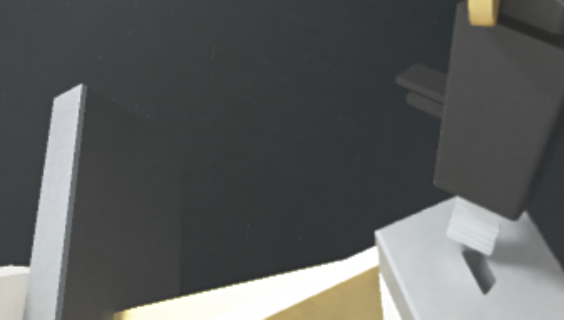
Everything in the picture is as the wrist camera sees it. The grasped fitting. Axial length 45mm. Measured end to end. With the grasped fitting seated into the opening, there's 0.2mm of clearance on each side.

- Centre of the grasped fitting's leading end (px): (471, 242)
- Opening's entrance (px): (479, 269)
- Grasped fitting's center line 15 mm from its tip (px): (505, 119)

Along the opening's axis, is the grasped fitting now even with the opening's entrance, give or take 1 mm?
Yes
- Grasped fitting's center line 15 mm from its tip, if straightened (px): (471, 148)
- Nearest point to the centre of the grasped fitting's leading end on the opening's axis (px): (480, 264)
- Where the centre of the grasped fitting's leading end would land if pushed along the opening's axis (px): (471, 247)

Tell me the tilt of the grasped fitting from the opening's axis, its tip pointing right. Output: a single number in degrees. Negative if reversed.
-13

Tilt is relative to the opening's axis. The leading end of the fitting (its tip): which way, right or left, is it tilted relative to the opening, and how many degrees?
Left, 13°

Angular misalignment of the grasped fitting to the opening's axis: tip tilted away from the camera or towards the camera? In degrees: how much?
19° towards

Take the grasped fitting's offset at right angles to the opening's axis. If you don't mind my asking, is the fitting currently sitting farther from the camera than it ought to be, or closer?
farther

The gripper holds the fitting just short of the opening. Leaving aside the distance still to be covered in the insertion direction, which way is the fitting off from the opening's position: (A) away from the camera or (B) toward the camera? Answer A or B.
A

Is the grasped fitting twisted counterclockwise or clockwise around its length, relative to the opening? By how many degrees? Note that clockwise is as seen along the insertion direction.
37° counterclockwise

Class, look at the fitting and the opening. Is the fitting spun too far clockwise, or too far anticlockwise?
anticlockwise
